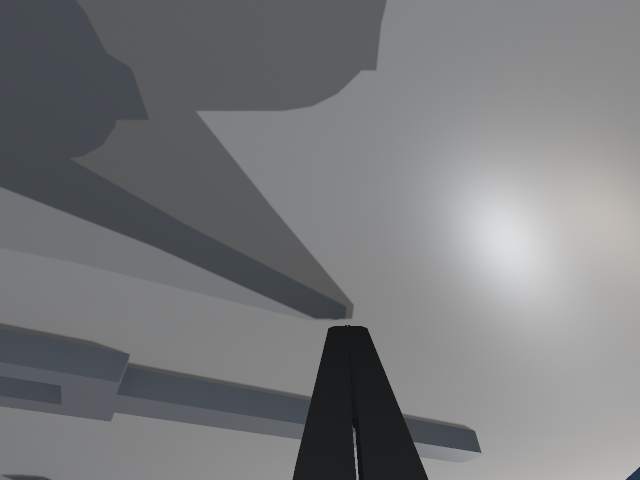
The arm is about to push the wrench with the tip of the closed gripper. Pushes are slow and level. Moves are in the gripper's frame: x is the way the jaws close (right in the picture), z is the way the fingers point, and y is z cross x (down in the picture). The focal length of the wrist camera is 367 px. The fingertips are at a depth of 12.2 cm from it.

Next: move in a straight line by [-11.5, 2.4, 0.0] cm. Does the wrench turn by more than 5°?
Yes.

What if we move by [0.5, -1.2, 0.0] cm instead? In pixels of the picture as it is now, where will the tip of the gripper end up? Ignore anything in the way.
[366, 309]
